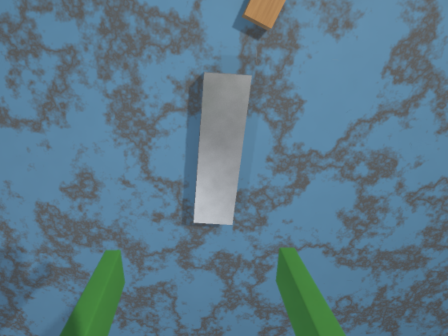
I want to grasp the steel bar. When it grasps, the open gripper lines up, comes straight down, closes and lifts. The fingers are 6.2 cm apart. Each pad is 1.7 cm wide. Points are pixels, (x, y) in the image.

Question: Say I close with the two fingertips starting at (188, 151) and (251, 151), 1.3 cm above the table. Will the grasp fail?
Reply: No
